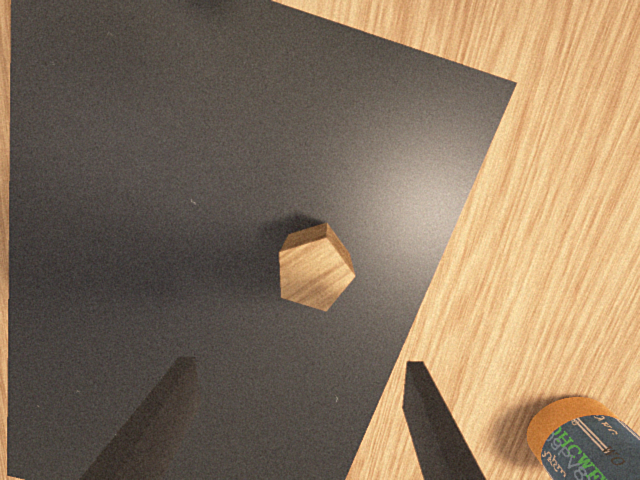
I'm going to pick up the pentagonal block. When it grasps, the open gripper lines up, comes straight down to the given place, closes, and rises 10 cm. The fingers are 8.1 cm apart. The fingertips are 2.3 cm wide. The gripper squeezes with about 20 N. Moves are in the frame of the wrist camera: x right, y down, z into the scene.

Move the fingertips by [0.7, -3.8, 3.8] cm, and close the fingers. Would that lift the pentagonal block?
Yes

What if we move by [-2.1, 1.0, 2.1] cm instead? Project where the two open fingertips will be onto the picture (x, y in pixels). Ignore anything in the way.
[171, 381] and [344, 384]

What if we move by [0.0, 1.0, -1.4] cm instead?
[181, 431] and [416, 436]

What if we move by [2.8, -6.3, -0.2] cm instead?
[268, 222] and [478, 223]

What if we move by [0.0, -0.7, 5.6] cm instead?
[238, 323] and [376, 325]
